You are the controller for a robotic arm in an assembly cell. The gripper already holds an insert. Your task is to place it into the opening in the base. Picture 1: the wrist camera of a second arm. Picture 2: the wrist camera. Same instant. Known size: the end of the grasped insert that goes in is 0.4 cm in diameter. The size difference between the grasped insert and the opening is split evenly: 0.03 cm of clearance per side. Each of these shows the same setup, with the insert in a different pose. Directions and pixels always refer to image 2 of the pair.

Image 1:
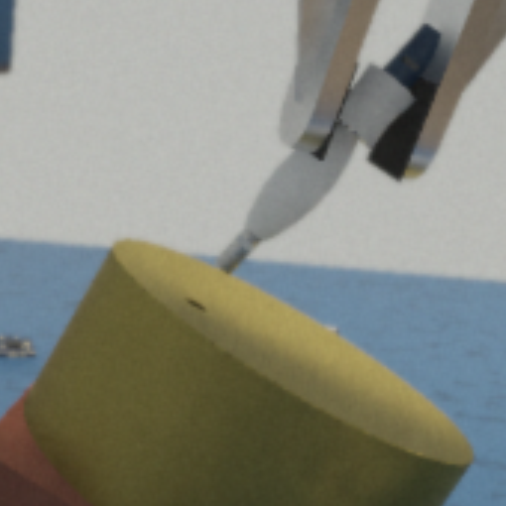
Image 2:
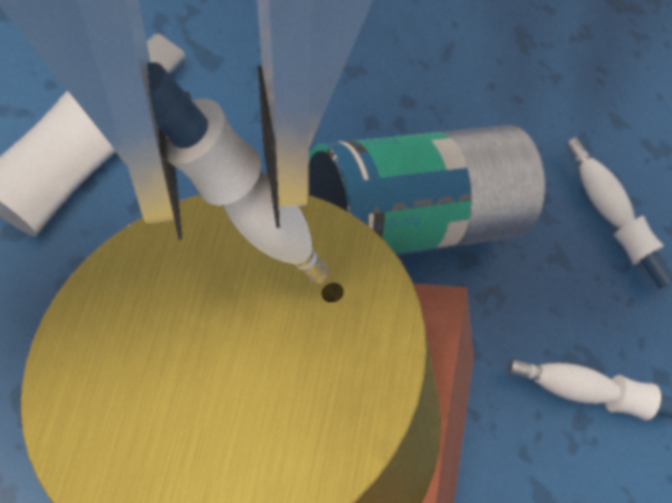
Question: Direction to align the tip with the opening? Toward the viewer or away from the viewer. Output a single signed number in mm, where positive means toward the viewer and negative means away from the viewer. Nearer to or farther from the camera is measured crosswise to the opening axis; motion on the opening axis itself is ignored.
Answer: -0.4
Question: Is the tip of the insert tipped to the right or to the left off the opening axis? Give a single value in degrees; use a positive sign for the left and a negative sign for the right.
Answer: -13
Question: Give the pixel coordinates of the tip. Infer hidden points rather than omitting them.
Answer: (319, 274)
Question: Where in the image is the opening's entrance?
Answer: (332, 292)
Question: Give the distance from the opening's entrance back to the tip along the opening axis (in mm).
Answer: 8.2 mm

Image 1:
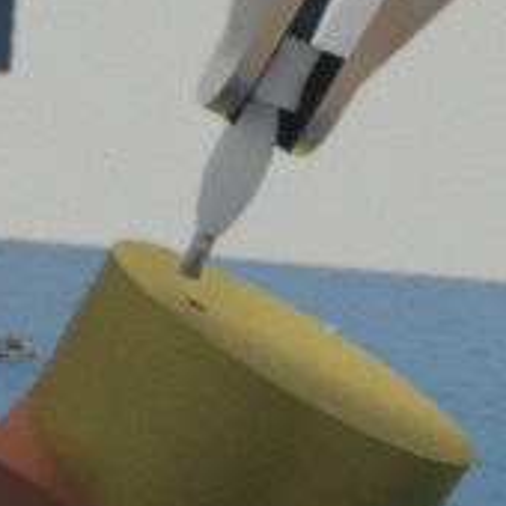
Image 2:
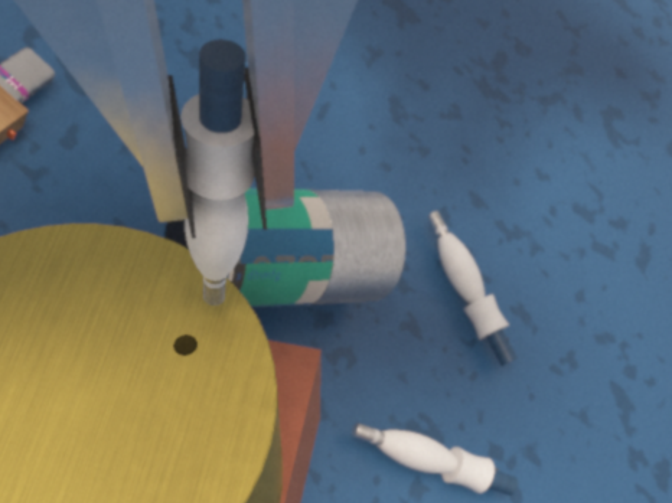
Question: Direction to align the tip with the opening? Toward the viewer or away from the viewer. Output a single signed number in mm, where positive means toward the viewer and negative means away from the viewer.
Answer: 5.5
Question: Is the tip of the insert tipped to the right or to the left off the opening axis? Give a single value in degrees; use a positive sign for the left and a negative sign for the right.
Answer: 7
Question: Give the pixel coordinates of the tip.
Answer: (214, 297)
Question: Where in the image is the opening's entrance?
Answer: (185, 345)
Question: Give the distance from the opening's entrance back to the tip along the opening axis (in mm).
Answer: 5.5 mm
